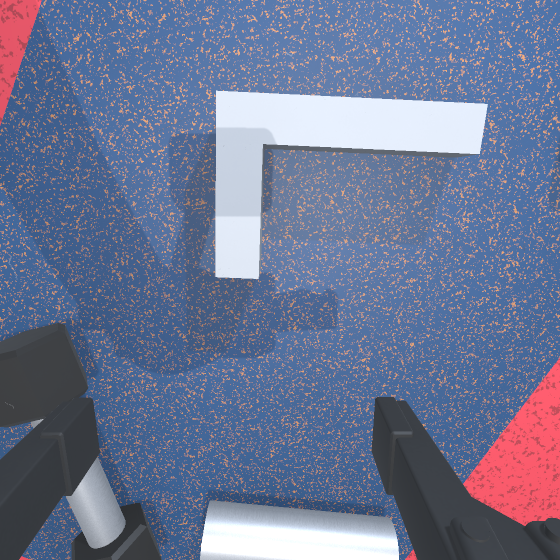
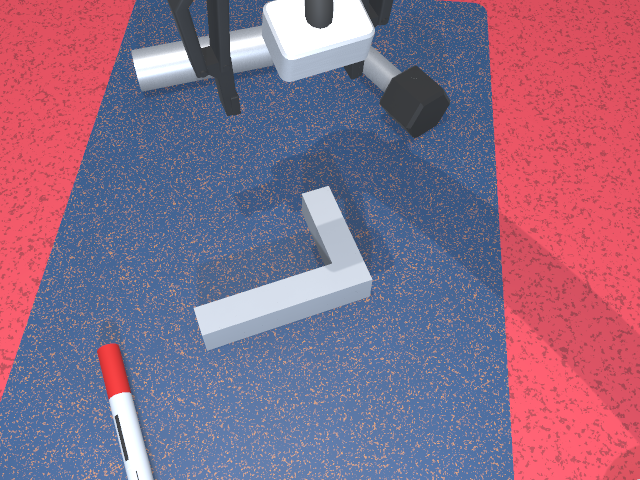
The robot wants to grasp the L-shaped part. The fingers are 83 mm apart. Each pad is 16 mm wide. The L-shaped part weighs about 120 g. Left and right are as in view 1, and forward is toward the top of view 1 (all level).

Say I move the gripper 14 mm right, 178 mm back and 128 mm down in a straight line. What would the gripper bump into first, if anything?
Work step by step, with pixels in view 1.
Path of the gripper's tip: (235, 425) to (279, 530)
Height above the table: 131 mm to 2 mm
After 170 mm, a finger hits the solid steel rod at (203, 532).
Answer: The solid steel rod
